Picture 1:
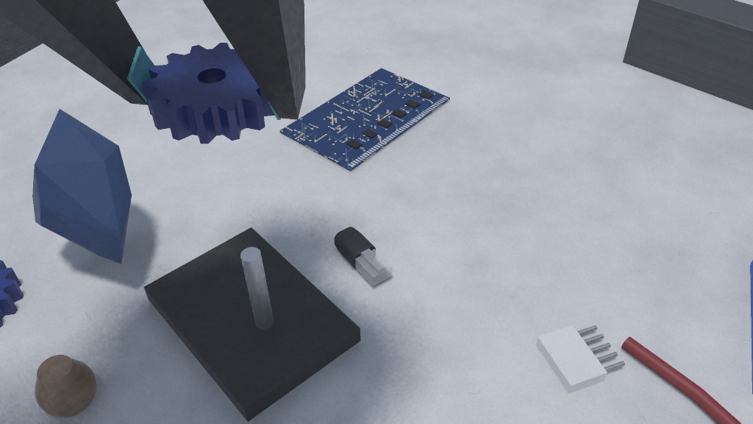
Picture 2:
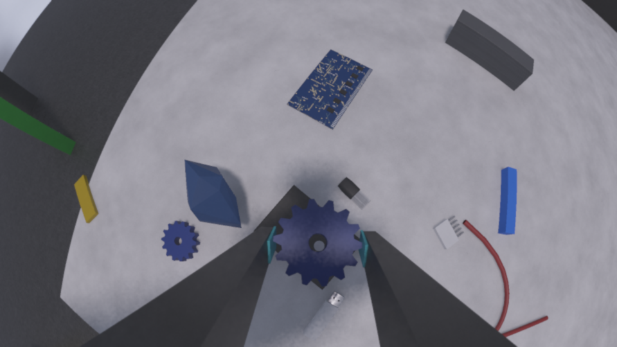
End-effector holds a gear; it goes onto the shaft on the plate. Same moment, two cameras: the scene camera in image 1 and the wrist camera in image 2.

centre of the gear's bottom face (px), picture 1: (217, 104)
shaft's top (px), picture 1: (250, 254)
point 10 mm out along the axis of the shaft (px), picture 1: (246, 236)
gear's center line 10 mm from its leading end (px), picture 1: (212, 78)
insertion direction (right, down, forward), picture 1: [0.02, 0.74, 0.68]
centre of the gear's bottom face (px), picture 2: (317, 242)
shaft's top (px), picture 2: (319, 245)
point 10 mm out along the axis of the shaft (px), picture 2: (319, 246)
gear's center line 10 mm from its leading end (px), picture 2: (317, 242)
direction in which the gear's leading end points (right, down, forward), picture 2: [0.00, 0.26, 0.96]
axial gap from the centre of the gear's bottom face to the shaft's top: 68.5 mm
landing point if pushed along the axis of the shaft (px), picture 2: (316, 243)
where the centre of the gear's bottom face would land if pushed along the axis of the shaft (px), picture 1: (247, 250)
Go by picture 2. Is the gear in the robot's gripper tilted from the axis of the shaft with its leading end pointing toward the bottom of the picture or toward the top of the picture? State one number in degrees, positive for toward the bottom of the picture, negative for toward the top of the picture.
-0.2
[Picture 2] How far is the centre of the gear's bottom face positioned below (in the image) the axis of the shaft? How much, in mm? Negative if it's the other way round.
-1.9
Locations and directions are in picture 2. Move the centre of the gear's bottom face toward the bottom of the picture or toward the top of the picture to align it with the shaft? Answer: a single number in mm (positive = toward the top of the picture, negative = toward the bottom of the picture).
-1.9
